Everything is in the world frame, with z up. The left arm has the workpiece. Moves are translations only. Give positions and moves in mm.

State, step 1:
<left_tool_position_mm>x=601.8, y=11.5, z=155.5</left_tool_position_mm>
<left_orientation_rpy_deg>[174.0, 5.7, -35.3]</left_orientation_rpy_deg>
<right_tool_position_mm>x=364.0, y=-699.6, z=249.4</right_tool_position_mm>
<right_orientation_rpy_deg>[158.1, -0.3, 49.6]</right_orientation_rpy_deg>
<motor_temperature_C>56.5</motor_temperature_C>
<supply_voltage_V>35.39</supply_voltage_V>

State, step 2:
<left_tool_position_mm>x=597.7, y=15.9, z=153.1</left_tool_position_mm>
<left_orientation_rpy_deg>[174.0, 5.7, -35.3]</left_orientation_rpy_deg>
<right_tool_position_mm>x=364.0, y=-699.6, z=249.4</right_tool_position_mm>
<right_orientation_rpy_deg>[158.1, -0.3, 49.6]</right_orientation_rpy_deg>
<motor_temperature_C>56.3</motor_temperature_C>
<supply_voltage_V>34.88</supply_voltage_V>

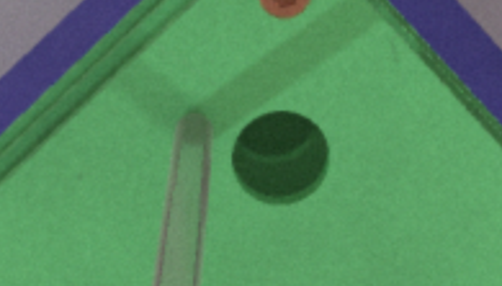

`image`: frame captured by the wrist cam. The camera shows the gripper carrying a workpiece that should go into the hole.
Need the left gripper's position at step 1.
x=601.8, y=11.5, z=155.5
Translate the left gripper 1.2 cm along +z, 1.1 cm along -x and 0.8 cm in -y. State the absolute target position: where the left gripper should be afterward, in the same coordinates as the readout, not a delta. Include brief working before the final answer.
Now at x=597.7, y=15.9, z=153.1
Move by x=-11.0, y=-8.0, z=12.0
x: 597.7 - 11.0 = 586.7
y: 15.9 - 8.0 = 7.9
z: 153.1 + 12.0 = 165.1
So: x=586.7, y=7.9, z=165.1
